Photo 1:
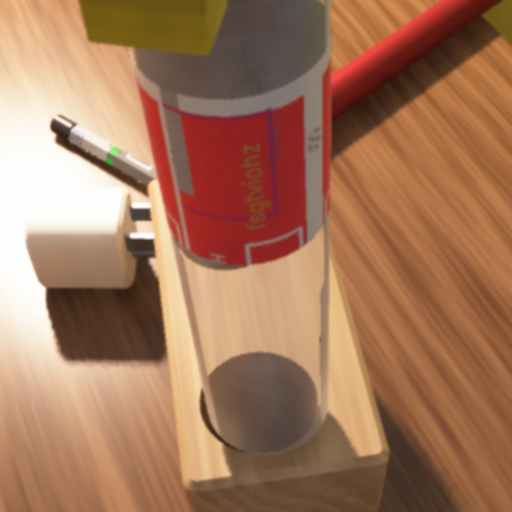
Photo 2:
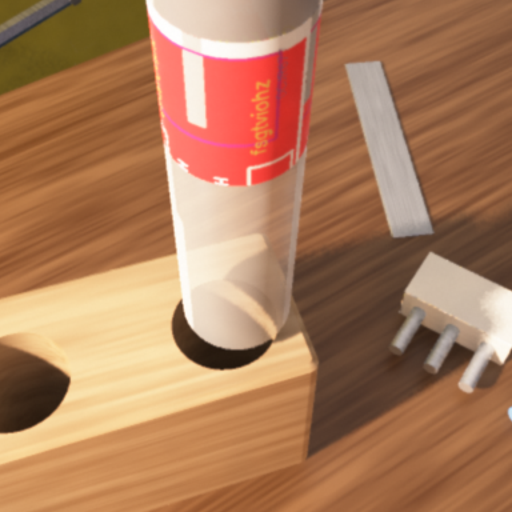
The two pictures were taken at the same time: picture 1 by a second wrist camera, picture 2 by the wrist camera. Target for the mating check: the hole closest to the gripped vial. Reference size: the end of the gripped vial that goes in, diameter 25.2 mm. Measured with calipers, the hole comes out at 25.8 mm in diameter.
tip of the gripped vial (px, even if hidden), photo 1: (268, 403)
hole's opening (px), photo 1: (258, 400)
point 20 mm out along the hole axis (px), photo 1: (256, 346)
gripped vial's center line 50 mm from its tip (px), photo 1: (251, 246)
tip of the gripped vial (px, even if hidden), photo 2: (237, 304)
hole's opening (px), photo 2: (224, 322)
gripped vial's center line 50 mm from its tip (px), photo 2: (236, 168)
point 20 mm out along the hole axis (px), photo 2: (221, 276)
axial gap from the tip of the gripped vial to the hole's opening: 4.4 mm
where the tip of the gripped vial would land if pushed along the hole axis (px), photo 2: (237, 313)
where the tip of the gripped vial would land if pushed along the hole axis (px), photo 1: (268, 414)

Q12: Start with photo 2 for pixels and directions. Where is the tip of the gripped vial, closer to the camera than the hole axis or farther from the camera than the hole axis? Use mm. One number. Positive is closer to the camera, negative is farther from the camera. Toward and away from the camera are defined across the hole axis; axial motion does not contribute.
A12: -2.3

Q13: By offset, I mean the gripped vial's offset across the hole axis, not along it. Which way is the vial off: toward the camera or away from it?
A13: Away from the camera, 2.3 mm.

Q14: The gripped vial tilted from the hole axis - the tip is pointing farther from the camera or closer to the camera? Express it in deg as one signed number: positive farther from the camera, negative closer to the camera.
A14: 2

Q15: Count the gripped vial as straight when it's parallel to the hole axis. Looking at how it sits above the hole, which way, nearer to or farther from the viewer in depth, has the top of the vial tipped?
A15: Toward the viewer

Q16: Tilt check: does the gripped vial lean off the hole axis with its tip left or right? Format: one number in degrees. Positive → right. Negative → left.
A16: -1

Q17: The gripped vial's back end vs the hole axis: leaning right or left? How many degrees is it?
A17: right, 1 deg

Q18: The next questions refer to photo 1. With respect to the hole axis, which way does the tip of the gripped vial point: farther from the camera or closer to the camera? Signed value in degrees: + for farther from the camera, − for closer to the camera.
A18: 1

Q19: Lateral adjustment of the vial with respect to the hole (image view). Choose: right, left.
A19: Left
